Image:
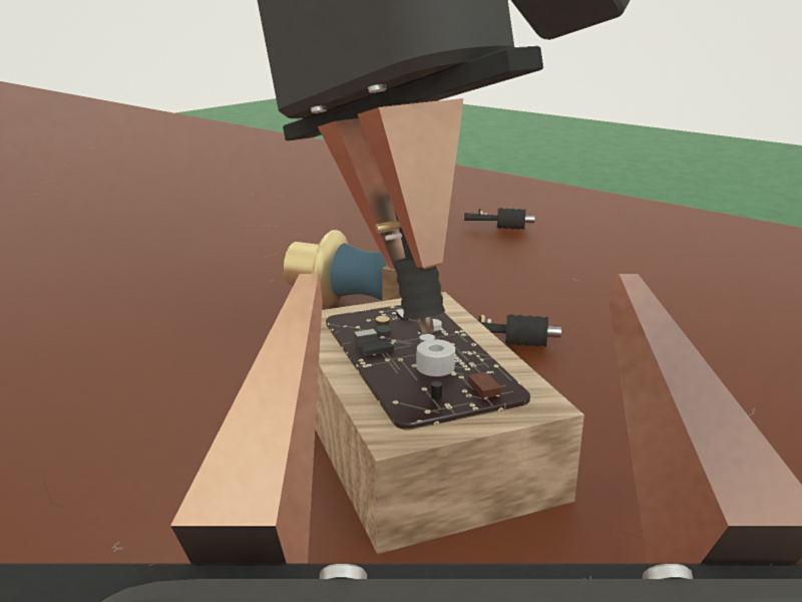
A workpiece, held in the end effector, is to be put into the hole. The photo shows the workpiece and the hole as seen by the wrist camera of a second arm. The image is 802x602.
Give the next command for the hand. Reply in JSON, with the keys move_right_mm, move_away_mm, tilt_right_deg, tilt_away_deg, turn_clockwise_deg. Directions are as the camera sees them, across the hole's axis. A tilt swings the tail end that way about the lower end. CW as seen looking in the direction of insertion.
{"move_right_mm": 2.9, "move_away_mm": 2.3, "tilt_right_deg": 10, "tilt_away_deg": -13, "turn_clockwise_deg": 0}
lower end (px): (427,332)
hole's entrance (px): (436,347)
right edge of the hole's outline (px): (443,347)
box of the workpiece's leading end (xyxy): [420, 330, 434, 334]
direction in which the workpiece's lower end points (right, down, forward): [0.17, 0.97, 0.15]
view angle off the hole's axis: 63.2 degrees
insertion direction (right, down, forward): [0.00, 0.92, 0.38]
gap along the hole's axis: 7 mm
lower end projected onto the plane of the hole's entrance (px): (427,350)
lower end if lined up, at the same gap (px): (436,329)
